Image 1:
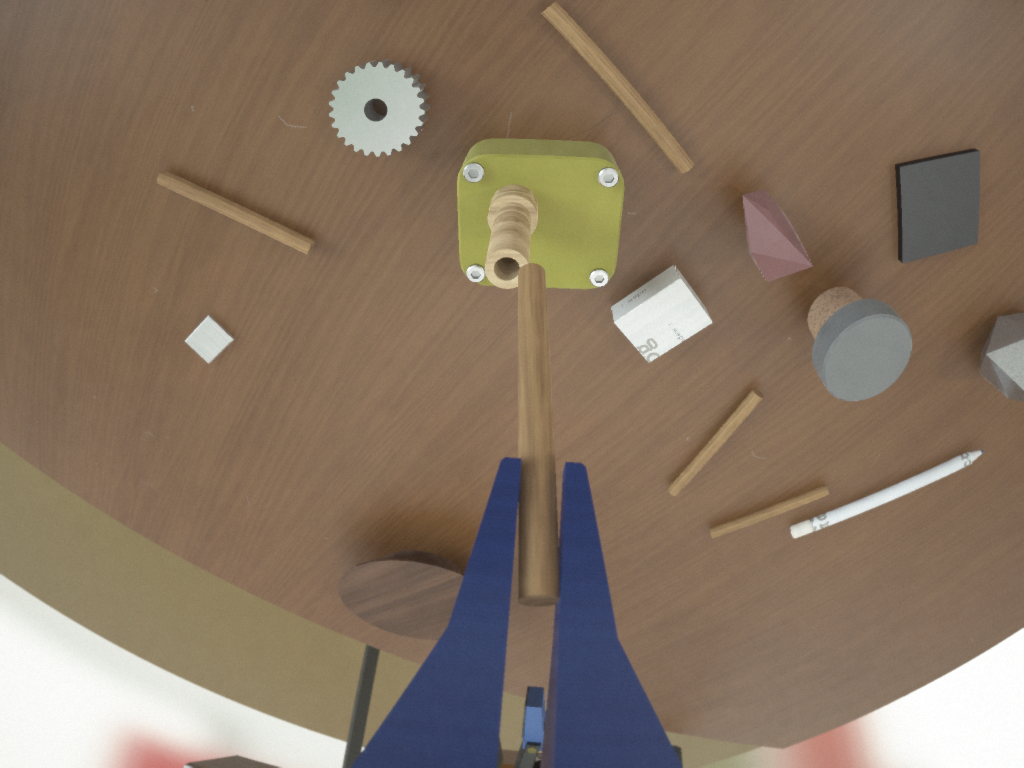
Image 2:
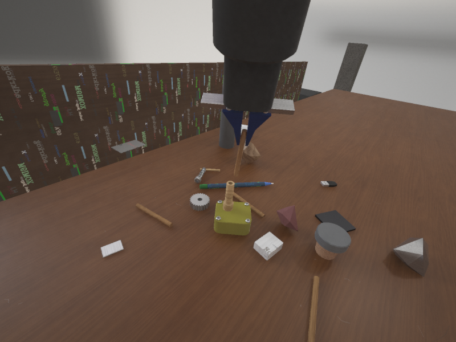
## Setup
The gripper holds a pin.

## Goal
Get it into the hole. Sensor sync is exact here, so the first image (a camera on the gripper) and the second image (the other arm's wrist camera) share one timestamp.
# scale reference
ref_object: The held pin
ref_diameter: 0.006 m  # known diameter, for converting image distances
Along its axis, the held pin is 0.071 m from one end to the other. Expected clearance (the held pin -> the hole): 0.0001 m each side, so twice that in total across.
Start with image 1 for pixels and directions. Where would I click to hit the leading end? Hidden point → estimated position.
[531, 273]
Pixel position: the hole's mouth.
[506, 269]
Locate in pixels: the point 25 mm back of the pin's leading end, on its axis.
[534, 359]
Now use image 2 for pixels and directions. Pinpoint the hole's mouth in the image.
[230, 183]
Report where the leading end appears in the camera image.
[235, 174]
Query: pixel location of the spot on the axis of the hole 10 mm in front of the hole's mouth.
[231, 177]
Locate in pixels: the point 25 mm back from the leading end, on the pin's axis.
[238, 160]
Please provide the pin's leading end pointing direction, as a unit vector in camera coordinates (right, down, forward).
[-0.11, 0.71, 0.70]
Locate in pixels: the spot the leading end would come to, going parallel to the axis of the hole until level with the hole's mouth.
[234, 181]
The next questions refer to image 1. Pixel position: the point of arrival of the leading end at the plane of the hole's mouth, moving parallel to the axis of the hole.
[532, 252]
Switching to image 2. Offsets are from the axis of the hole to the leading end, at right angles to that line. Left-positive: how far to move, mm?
5.6 mm
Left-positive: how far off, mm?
-5.6 mm
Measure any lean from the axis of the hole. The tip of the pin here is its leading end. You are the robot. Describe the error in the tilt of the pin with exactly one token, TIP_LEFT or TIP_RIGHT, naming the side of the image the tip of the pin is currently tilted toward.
TIP_LEFT
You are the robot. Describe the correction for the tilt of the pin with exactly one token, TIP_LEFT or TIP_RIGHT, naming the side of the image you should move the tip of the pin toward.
TIP_RIGHT
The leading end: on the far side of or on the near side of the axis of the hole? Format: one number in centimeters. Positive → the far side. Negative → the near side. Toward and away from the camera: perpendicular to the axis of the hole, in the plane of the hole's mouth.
0.50
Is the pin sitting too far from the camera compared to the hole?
Yes
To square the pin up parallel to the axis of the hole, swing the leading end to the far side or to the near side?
near side
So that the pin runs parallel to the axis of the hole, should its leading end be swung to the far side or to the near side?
near side
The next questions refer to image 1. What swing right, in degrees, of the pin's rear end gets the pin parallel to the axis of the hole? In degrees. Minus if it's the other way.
-3
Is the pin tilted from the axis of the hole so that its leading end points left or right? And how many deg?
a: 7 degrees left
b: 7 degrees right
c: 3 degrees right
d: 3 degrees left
d
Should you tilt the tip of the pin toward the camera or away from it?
away
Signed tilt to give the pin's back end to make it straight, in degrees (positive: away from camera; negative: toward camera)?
-13°
